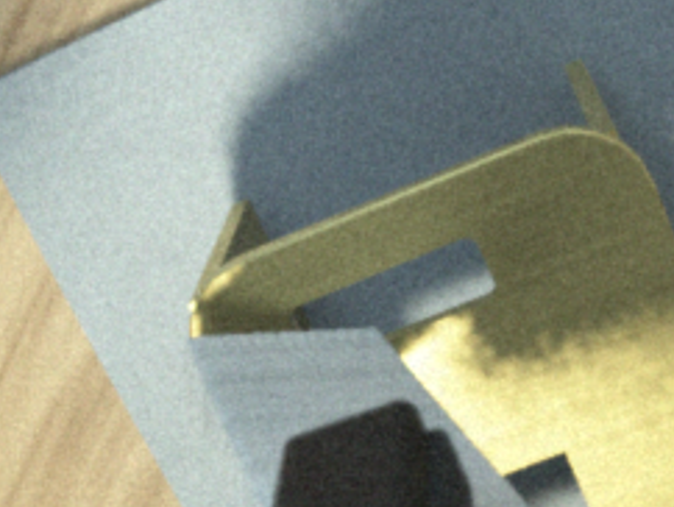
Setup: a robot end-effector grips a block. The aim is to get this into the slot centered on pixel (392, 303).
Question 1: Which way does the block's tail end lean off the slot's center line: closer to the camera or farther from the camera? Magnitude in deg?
closer, 5.8°
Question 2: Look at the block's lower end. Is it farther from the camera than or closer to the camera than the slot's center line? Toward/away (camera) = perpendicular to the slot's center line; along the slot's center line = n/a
farther
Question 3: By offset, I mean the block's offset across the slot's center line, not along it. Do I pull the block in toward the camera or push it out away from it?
Pull it in toward the camera, 8.8 mm.
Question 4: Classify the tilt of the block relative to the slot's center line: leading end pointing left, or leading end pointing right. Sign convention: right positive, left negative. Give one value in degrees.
-17.3
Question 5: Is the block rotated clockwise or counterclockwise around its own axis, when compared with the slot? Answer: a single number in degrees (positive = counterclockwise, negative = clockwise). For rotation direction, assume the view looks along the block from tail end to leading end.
-27.2
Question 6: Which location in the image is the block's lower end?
[283, 361]
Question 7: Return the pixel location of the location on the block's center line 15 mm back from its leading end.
[310, 404]
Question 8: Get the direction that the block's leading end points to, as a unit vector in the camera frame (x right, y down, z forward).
[-0.30, -0.32, 0.90]
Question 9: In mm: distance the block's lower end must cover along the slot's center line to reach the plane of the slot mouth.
4.2 mm
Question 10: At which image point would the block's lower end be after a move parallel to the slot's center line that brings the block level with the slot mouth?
[286, 349]
